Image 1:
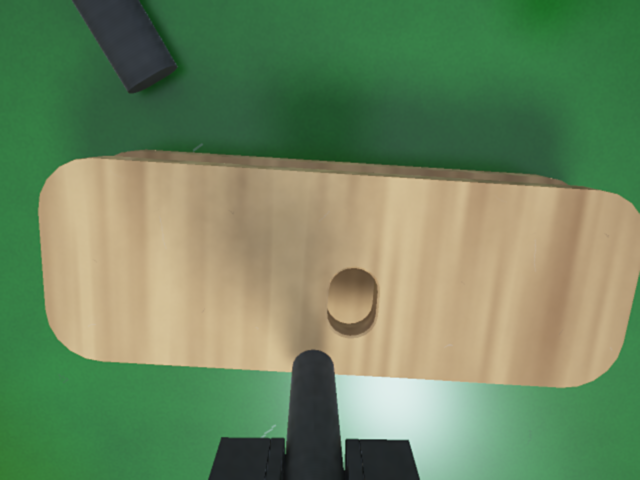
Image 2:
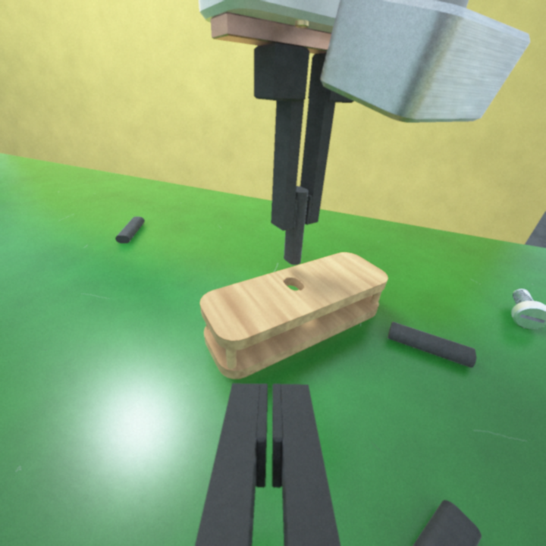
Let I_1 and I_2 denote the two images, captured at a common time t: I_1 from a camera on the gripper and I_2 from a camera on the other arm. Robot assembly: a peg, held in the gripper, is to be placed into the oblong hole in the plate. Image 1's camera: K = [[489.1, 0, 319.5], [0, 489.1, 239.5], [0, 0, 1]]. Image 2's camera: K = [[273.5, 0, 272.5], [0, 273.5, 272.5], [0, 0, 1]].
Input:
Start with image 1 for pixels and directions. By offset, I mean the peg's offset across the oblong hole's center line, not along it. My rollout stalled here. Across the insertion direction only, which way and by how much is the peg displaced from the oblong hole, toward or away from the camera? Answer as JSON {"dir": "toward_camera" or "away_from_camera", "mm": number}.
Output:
{"dir": "away_from_camera", "mm": 12.3}
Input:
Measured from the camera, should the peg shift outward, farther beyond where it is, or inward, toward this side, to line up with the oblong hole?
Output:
Inward
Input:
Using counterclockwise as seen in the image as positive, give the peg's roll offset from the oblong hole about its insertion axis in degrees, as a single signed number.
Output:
3
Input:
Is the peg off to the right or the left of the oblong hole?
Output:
It's off to the left.
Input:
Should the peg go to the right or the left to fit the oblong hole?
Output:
It should go to the right.
